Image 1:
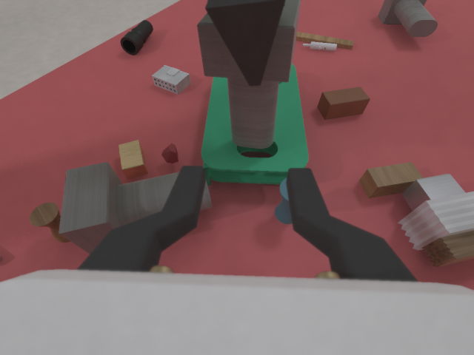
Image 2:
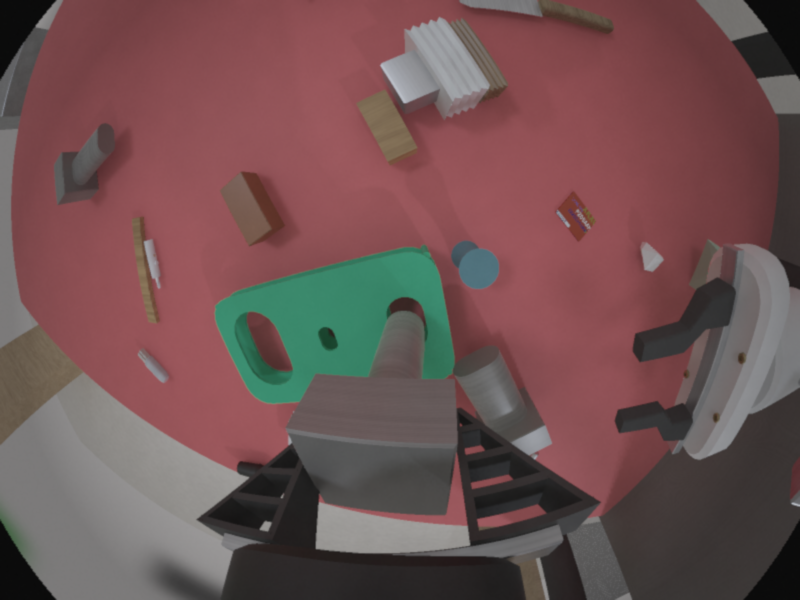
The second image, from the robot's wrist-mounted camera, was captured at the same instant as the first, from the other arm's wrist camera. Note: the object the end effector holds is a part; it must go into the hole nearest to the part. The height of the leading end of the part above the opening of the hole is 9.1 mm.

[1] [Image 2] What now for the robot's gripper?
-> Tilt the part's rear end 5° right and 4° closer to the camera, pivoting on its leading end. Twist it 10° counterclockwise, as seen from its rear end. Shift the part 1.2 mm right and 5.3 mm closer to the camera. Then slide it straight in.
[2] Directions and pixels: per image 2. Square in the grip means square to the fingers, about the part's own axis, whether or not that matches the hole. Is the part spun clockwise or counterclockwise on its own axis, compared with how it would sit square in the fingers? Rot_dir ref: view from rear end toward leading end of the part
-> clockwise
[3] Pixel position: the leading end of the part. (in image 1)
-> (252, 138)
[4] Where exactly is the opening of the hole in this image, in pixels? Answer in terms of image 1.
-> (257, 147)
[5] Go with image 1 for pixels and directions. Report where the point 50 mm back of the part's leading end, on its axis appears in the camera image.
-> (252, 87)
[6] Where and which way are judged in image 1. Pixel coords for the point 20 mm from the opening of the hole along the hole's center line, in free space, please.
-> (258, 132)
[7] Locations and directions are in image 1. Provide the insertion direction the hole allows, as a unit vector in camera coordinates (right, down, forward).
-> [-0.01, 0.56, 0.83]
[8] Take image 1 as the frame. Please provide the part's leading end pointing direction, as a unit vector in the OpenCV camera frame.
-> [0.04, 0.65, 0.76]
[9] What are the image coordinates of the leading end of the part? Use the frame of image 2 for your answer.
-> (405, 337)
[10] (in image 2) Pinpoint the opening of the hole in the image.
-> (407, 324)
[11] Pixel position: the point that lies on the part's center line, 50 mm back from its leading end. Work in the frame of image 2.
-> (394, 391)
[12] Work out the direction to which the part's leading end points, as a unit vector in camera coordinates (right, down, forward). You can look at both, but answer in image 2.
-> [0.12, -0.41, 0.91]
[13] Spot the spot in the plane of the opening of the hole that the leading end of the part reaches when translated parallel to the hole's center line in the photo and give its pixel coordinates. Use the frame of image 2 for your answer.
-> (405, 331)
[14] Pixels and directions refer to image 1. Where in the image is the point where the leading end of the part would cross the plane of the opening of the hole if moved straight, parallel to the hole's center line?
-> (252, 145)
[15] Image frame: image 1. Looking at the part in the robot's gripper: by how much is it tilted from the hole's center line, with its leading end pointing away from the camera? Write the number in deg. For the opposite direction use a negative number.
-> -6
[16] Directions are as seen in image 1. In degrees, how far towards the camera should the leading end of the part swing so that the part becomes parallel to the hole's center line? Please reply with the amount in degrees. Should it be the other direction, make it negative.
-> -6
